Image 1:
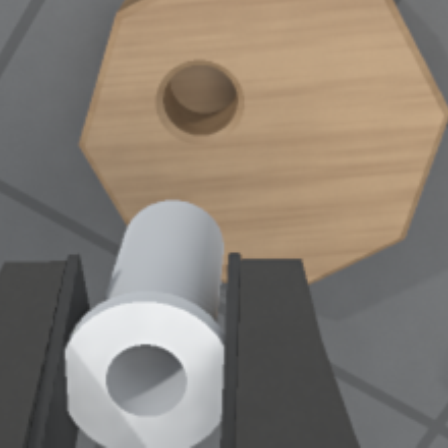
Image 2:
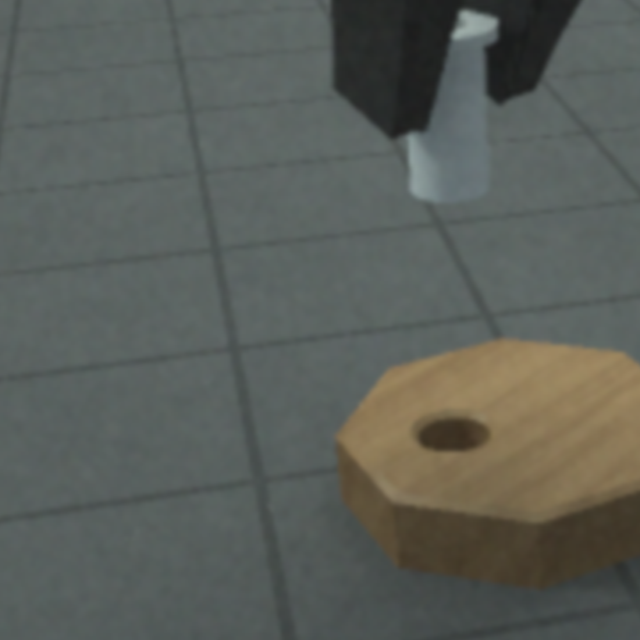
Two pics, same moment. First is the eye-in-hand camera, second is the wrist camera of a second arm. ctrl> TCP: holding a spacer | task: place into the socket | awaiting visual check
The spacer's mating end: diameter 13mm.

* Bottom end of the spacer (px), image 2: (450, 187)
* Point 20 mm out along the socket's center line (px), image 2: (448, 331)
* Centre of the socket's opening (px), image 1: (200, 102)
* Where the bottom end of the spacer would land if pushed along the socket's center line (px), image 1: (200, 116)
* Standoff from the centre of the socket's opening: 47 mm
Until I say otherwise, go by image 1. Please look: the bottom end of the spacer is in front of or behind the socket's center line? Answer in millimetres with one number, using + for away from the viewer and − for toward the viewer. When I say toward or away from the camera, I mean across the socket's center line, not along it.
2
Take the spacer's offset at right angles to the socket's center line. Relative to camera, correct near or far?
Near
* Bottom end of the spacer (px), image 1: (173, 247)
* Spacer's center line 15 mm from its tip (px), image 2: (445, 100)
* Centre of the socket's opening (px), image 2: (453, 429)
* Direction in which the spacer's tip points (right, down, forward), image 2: [0.01, 0.88, 0.48]
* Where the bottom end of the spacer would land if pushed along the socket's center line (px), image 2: (463, 434)
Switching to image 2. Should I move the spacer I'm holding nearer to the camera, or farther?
I should move it farther.
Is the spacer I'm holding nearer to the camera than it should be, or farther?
It's nearer than it should be.
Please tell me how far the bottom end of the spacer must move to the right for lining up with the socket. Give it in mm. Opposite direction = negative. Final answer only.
-2
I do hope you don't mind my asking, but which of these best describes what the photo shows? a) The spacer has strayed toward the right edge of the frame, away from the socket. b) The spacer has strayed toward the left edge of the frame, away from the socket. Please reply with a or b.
a
